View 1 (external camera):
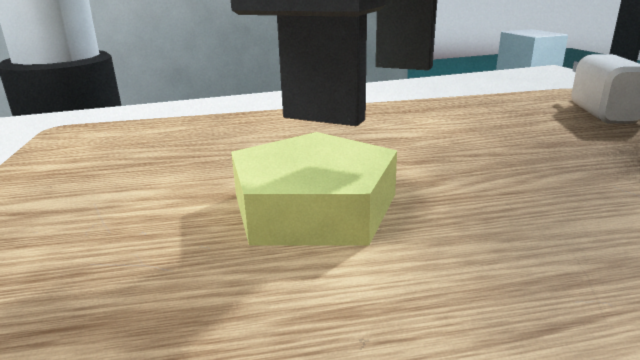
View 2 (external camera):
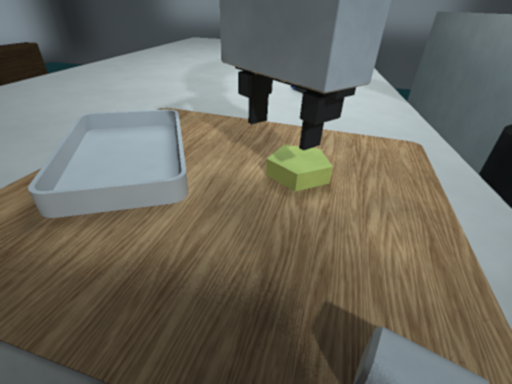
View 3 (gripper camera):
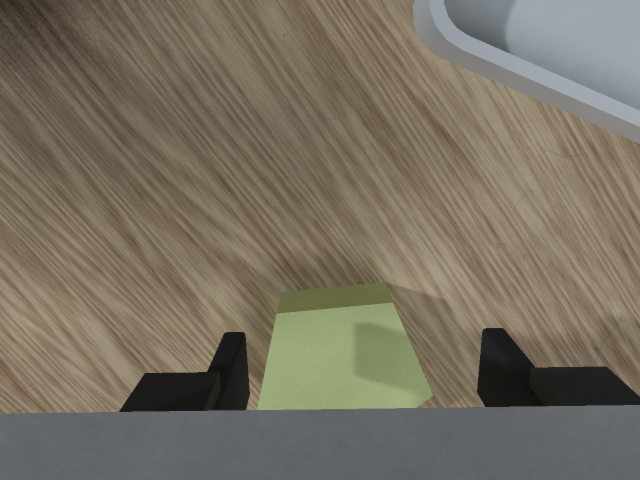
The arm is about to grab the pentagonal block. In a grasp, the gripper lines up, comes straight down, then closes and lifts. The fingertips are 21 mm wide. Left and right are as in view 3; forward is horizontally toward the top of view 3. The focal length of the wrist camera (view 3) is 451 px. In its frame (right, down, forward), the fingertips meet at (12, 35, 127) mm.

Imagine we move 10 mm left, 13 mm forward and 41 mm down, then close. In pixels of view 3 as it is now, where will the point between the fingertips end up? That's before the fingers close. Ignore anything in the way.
(326, 271)

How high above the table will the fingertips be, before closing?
9 mm

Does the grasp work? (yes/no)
no
